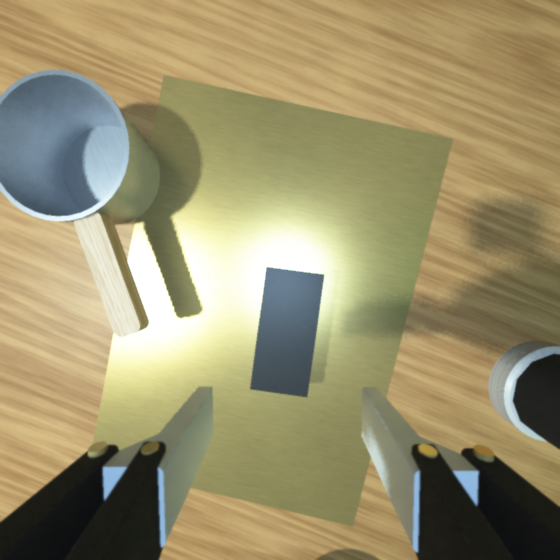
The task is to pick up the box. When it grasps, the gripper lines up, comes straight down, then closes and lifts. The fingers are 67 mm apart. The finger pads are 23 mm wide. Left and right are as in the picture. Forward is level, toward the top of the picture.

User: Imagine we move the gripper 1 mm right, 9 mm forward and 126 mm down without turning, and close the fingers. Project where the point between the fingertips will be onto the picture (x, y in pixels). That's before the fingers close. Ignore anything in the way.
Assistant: (287, 326)

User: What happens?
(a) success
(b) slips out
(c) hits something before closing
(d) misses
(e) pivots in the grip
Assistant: a

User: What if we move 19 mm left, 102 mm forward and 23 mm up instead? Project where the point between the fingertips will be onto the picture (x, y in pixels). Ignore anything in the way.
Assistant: (232, 158)

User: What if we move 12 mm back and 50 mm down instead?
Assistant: (287, 385)

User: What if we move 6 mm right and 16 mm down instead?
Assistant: (298, 394)

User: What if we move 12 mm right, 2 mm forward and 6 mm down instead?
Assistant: (311, 401)

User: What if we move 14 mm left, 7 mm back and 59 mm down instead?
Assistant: (266, 373)

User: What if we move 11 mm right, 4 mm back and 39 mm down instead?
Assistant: (305, 381)

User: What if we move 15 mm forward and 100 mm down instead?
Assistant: (286, 326)

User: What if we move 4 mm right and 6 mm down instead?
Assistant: (294, 404)
